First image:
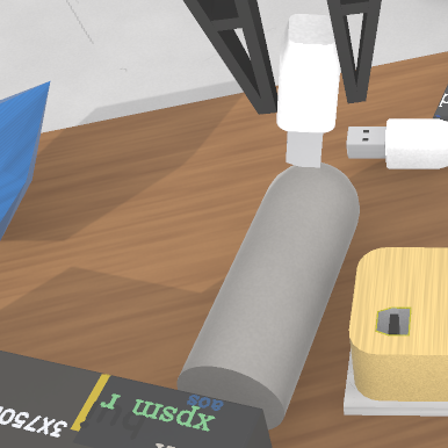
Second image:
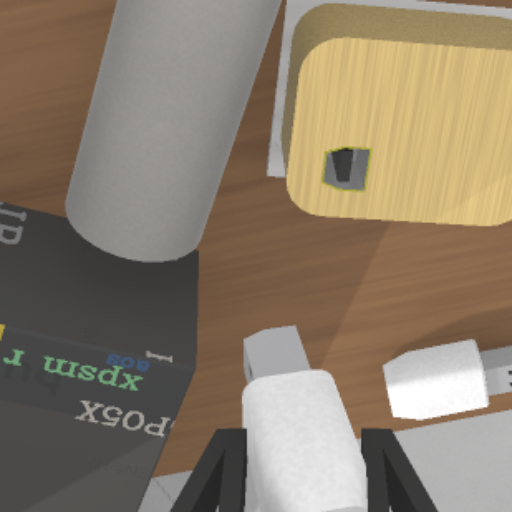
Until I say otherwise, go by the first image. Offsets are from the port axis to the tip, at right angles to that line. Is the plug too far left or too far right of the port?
left
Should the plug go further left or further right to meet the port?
right
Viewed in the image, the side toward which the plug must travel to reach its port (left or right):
Right
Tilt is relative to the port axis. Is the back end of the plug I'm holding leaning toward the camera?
Yes.
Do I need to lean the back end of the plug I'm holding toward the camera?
No.
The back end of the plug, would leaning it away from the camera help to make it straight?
Yes
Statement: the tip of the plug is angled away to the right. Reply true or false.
false
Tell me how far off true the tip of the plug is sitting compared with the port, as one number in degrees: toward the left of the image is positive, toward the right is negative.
8.4°
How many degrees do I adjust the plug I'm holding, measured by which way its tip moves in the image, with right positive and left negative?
8.4°
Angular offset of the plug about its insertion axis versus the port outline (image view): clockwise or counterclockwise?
counterclockwise
